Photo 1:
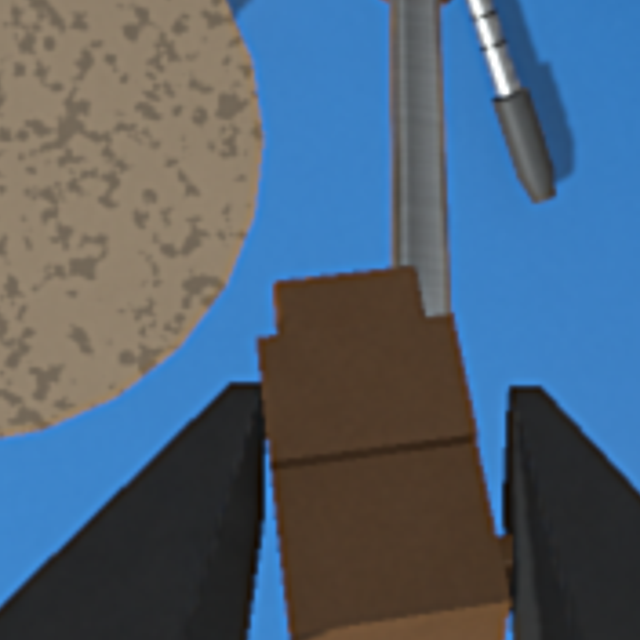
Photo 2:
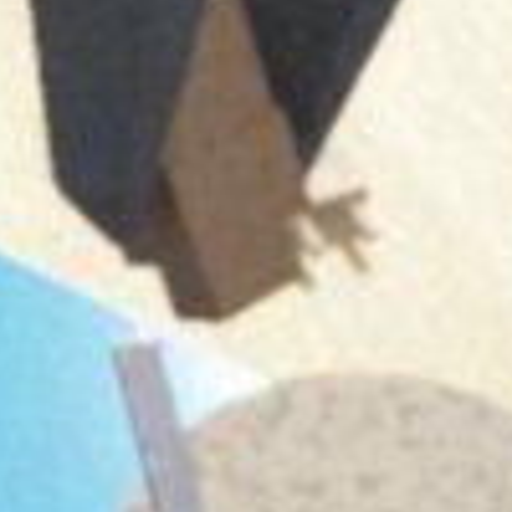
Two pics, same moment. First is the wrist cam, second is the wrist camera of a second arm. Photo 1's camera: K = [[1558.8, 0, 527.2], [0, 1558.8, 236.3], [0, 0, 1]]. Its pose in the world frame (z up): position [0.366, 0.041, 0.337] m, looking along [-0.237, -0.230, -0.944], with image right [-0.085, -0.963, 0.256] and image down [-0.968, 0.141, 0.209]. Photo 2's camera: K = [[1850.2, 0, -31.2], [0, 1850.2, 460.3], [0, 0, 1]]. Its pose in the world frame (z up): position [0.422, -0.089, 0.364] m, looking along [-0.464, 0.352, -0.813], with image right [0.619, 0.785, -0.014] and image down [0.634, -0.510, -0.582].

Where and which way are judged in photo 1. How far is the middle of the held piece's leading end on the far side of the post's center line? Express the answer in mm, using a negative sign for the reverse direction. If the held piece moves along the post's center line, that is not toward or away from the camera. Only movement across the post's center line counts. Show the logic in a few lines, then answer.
Photo 1: leading end at (345,303), post at (422,352)
Photo 2: leading end at (239,300), post at (132,337)
Let g be the gap along the axis, d the offset away from photo 1's camera, and s the offset to the right in photo 1
s ≈ -7.6 mm
In photo 1 it looks -4.9 mm out along the axis: 0.86 g + 0.51 d + 0.01 s = -4.9
In photo 2 it looks 13.5 mm across the axis (right is positive): -0.54 d - 0.84 s = 13.5
Solving: g = 2.2 mm, d = -13.2 mm
So: -13.2

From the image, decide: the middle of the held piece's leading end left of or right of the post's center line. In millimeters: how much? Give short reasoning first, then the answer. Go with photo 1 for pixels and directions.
Leading end at (345,303), post at (422,352)
Gap along the axis ≈ 2.3 mm
Pushed straight on, it lands at (345,283)
Its miss has a component of 76.8 px left
Scale that way ≈ 10.07 px/mm
Offset = 76.8 / 10.07 = 7.6 mm
So: 7.6 mm left

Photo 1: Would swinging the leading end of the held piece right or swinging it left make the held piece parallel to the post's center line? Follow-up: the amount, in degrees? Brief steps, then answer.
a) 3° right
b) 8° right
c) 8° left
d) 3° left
Leading end at (345,303)
30 mm back along its center line: (391,592)
If it were straight, that would be at (342,603)
The difference has a component of 49.1 px right
At about 11.96 px/mm, that's 49.1 / 11.96 = 4.1 mm
Its rear end leans asin(4.1 / 30) = 8° that way, so its leading end points left
So: b

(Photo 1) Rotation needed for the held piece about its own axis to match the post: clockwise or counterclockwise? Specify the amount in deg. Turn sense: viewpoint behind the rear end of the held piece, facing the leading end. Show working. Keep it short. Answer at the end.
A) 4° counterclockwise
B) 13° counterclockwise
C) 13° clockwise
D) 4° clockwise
Across its leading end, its midline runs from (273,311) to (415,295)
Matched to the post, that would run from (275,302) to (413,304)
So it's rolled about 13° counterclockwise
So: C

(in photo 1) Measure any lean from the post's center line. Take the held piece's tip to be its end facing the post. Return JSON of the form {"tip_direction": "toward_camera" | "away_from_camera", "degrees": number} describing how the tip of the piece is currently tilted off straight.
{"tip_direction": "away_from_camera", "degrees": 3}

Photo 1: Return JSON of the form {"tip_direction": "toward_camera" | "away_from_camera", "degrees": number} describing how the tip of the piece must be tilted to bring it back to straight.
{"tip_direction": "toward_camera", "degrees": 3}

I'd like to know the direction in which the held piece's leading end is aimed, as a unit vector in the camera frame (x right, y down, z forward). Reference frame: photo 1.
[-0.20, -0.78, 0.59]

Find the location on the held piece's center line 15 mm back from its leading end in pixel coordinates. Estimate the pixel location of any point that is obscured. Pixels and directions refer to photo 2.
(199,184)

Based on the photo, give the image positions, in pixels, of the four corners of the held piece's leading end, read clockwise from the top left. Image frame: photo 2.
(171,322), (253,275), (307,277), (223,326)

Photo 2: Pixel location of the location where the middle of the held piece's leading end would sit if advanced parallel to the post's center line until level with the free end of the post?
(243,317)

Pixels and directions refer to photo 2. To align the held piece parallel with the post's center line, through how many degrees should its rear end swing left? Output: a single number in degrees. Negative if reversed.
-5

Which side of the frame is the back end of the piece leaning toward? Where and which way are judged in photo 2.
Left
